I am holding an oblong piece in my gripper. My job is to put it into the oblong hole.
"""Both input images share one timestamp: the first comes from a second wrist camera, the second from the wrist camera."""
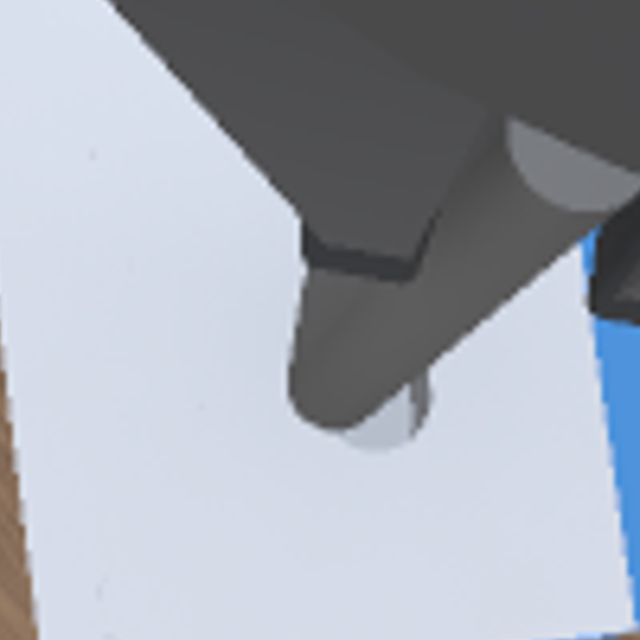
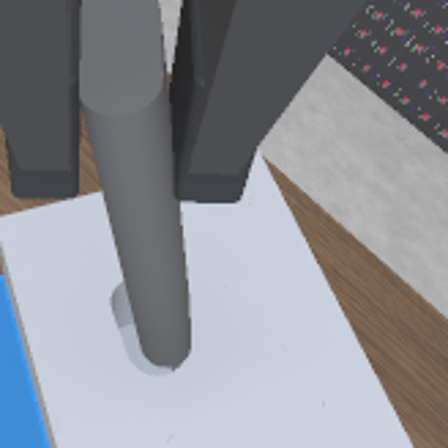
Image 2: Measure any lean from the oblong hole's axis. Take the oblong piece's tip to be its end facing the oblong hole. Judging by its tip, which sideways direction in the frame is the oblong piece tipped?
Right
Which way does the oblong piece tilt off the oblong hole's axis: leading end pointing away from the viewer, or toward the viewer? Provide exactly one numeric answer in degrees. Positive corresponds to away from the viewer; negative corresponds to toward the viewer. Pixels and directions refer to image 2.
5.8
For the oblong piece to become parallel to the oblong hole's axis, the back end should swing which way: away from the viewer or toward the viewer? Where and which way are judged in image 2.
away
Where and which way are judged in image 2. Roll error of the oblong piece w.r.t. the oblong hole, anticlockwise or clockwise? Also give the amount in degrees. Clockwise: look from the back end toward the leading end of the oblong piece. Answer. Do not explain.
17.6° clockwise
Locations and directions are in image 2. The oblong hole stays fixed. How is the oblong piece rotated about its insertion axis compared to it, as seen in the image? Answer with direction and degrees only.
clockwise 17.6 degrees
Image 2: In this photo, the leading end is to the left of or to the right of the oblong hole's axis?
right
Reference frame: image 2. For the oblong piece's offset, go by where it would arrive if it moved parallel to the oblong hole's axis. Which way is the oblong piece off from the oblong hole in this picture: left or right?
right
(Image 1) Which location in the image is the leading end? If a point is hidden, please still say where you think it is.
[341, 338]
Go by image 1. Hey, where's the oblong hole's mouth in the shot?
[369, 350]
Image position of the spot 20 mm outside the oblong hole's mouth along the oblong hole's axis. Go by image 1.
[381, 323]
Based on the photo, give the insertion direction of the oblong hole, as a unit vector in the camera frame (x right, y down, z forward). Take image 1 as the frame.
[-0.08, 0.08, 0.99]
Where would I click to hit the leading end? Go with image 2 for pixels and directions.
[164, 317]
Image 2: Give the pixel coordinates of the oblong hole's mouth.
[147, 324]
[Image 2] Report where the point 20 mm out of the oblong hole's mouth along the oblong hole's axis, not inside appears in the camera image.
[152, 280]
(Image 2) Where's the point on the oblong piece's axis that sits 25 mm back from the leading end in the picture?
[156, 269]
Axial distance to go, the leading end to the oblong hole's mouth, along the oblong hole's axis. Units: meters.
0.0039 m
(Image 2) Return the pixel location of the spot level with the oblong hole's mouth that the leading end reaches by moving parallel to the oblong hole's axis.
[163, 325]
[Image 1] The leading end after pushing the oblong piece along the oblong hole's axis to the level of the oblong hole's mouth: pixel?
[339, 343]
